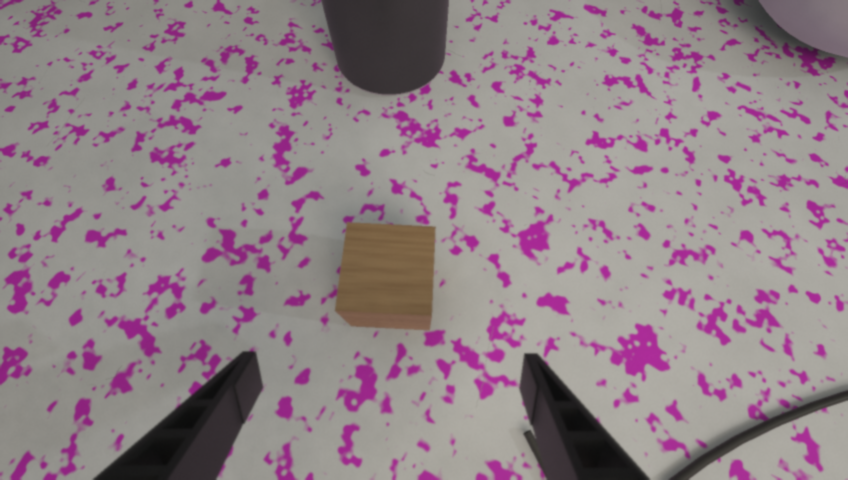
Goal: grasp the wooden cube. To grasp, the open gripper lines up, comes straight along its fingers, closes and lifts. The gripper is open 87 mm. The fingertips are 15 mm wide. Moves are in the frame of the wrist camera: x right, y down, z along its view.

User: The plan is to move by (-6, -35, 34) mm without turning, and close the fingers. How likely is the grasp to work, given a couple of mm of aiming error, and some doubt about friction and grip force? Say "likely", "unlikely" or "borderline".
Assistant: borderline

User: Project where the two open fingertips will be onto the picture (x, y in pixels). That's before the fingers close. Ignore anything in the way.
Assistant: (280, 258) and (486, 259)

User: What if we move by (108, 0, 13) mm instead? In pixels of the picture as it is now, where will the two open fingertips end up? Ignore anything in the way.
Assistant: (570, 357) and (806, 359)

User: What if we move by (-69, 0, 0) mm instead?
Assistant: (53, 369) and (315, 371)
